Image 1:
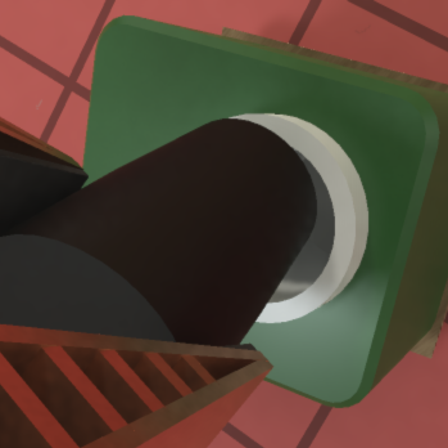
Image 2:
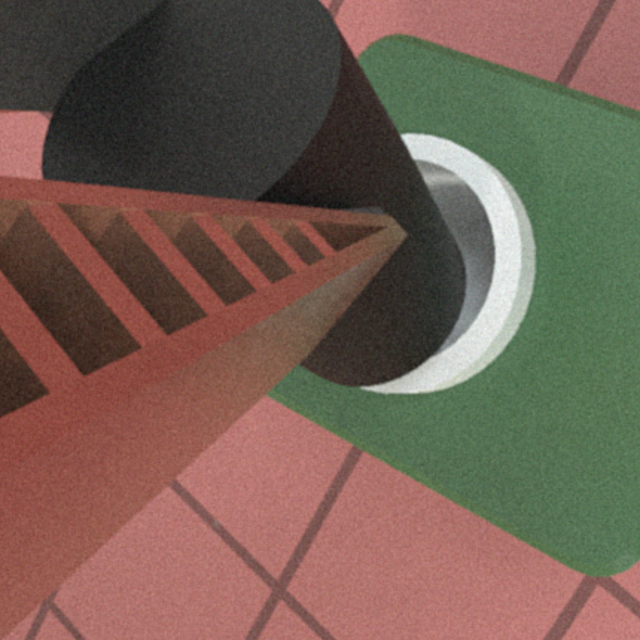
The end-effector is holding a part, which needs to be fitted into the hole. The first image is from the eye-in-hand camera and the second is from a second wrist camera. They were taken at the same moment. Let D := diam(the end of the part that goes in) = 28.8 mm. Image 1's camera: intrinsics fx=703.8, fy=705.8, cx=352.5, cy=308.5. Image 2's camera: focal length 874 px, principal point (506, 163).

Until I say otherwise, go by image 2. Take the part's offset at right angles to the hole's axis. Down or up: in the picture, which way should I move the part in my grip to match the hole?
up

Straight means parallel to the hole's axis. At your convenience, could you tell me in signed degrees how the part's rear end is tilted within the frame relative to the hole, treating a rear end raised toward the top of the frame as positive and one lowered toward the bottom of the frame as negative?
+19°

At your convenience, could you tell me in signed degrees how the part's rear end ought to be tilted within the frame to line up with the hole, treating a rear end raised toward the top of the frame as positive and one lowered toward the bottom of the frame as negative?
-19°
